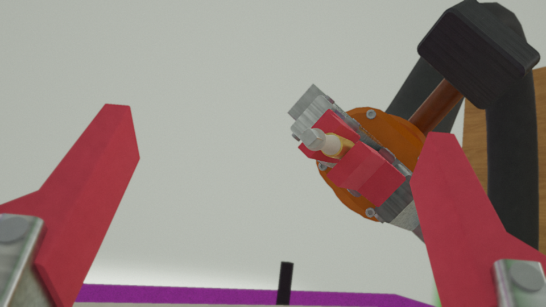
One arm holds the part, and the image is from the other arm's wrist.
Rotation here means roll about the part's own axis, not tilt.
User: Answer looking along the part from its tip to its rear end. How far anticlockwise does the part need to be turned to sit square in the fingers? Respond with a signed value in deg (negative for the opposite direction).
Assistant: 6.4
